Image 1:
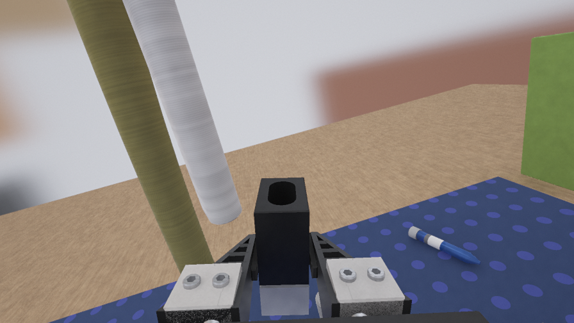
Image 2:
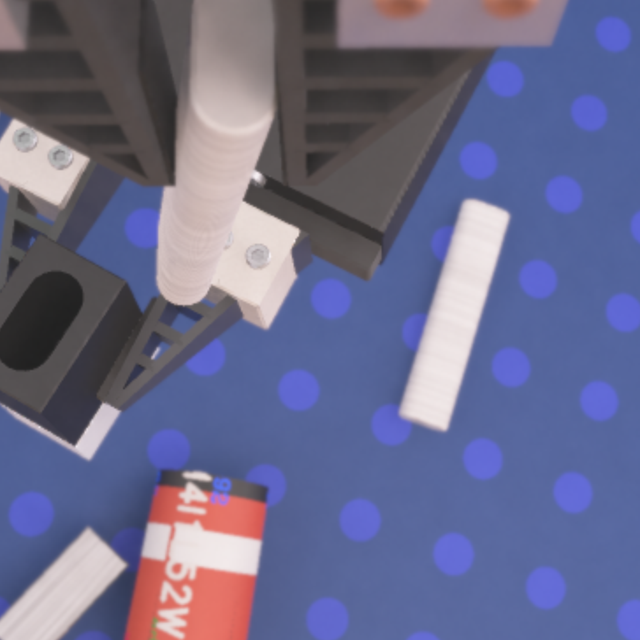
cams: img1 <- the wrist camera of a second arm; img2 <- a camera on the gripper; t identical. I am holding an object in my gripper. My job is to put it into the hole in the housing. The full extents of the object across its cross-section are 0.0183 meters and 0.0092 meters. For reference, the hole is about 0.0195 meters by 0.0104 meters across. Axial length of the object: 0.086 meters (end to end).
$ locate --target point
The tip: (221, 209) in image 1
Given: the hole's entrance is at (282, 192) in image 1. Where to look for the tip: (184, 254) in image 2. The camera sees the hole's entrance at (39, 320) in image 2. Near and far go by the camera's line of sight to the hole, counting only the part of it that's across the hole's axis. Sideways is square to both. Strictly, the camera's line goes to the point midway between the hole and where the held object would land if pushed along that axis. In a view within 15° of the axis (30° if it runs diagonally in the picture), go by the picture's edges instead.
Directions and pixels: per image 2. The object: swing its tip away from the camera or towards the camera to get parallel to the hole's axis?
towards
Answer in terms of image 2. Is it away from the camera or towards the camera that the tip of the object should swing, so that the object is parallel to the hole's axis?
towards
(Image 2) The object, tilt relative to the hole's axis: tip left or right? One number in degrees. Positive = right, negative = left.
-6
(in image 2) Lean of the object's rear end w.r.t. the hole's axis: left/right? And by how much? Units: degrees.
right, 6 degrees
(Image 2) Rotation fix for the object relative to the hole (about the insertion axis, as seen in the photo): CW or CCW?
CW
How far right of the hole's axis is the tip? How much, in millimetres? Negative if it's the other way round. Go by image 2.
27.3
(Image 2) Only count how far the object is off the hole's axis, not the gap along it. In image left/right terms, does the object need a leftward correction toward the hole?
Yes
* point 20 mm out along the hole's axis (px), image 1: (280, 141)
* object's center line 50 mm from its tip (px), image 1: (155, 21)
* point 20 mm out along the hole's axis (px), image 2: (11, 284)
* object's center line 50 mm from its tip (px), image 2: (207, 161)
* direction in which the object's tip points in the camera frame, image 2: [-0.16, 0.22, 0.96]
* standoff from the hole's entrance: 5.7 mm
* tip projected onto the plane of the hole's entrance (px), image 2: (187, 265)
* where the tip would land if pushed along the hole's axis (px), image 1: (224, 226)
